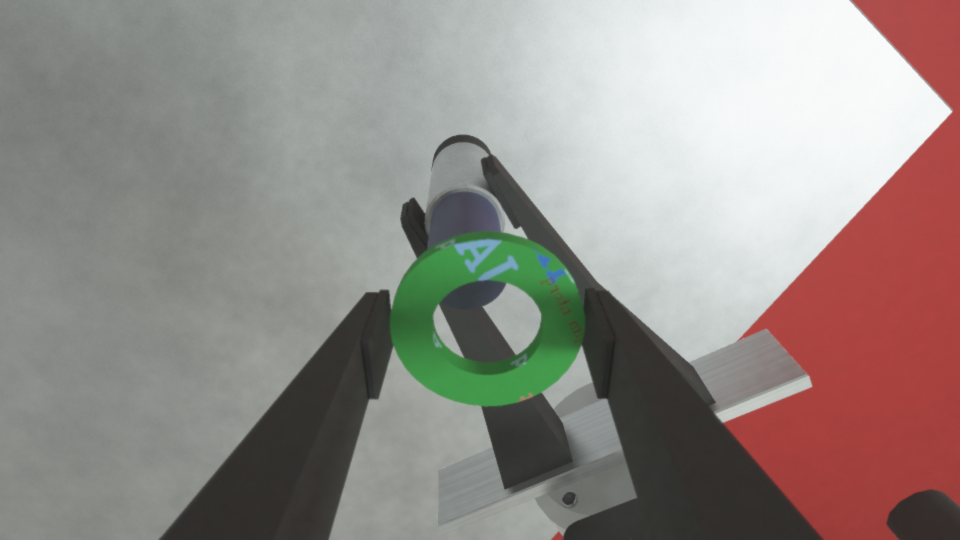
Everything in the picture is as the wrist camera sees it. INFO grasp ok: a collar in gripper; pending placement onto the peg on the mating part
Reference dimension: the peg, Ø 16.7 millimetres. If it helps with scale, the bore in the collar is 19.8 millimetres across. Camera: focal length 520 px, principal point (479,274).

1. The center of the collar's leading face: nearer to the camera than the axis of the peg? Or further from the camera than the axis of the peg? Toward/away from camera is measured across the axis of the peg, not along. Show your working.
Leading end at (487,318), peg at (466,274)
Gap along the axis ≈ 11.1 mm
Pushed straight on, it lands at (484,288)
Its miss has a component of 15.5 px further from the camera
Scale that way ≈ 4.35 px/mm
Offset = 15.5 / 4.35 = 3.6 mm
Answer: further
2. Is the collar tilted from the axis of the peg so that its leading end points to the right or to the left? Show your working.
Leading end at (487,318)
10 mm back along its center line: (487,349)
If it were straight, that would be at (490,350)
The difference has a component of 2.7 px to the left
At about 5.98 px/mm, that's 2.7 / 5.98 = 0.5 mm
Its back end leans asin(0.5 / 10) = 3° that way, so its leading end points to the right
Answer: right
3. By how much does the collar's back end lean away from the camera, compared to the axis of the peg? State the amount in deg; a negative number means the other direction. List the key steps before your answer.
Leading end at (487,318)
10 mm back along its center line: (487,349)
If it were straight, that would be at (490,350)
The difference has a component of 1.7 px nearer to the camera
At about 4.86 px/mm, that's 1.7 / 4.86 = 0.3 mm
Its back end leans asin(0.3 / 10) = 2° that way, so its leading end points further from the camera
Answer: -2
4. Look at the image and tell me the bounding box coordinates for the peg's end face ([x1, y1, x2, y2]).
[424, 236, 508, 309]
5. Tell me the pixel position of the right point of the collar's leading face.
(581,314)
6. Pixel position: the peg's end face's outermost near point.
(463,235)
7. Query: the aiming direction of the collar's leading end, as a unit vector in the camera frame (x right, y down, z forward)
[0.01, -0.44, 0.90]
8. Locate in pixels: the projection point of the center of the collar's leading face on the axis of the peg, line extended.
(467,302)
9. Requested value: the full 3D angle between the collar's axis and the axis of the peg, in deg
3
